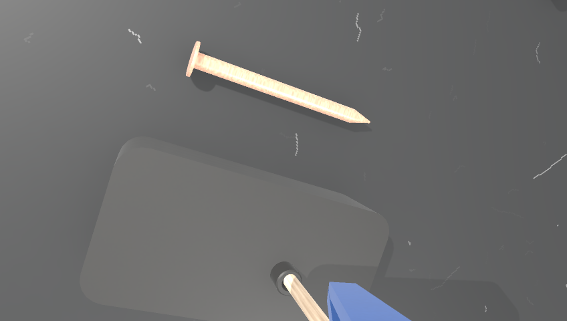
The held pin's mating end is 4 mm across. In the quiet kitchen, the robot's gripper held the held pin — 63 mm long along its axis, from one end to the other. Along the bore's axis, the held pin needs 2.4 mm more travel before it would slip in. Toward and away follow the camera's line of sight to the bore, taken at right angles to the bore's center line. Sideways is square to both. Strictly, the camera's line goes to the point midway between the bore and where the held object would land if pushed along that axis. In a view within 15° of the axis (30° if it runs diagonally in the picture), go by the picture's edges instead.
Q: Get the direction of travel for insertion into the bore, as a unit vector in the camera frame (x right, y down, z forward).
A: [-0.31, -0.17, 0.94]
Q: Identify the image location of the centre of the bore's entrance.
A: (289, 283)
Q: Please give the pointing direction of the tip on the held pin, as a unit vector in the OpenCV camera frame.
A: [-0.31, -0.17, 0.94]
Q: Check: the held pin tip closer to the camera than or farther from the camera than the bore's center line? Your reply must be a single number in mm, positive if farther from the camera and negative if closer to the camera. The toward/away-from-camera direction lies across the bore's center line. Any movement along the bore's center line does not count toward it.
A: -2
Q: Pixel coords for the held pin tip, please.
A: (290, 280)
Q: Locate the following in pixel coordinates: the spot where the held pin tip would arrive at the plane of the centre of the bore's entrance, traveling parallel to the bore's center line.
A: (287, 277)
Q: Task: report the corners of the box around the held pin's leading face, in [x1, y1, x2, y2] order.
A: [283, 274, 296, 287]
